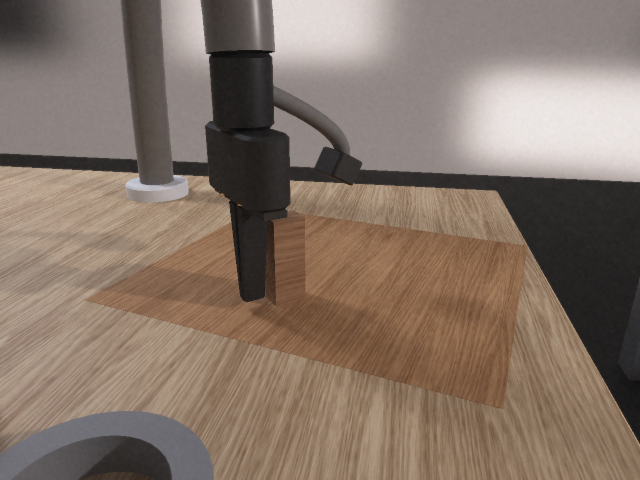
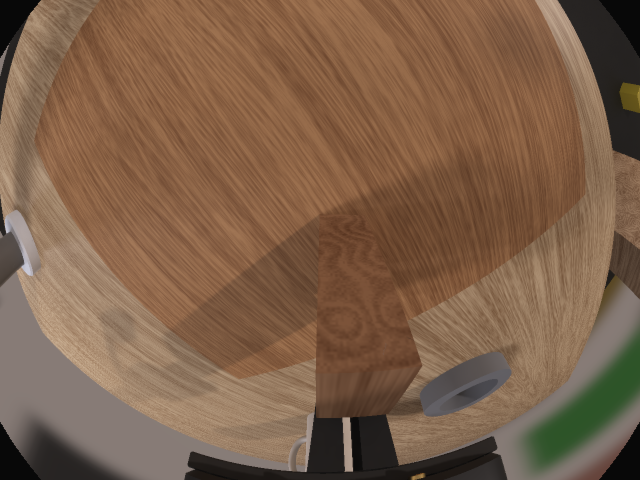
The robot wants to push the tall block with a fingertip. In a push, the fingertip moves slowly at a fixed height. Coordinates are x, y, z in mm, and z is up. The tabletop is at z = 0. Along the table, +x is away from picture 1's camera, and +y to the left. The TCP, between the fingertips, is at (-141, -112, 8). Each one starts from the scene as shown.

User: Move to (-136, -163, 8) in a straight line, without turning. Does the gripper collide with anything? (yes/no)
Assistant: yes

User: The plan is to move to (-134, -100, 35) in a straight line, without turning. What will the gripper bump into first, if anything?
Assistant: Nothing
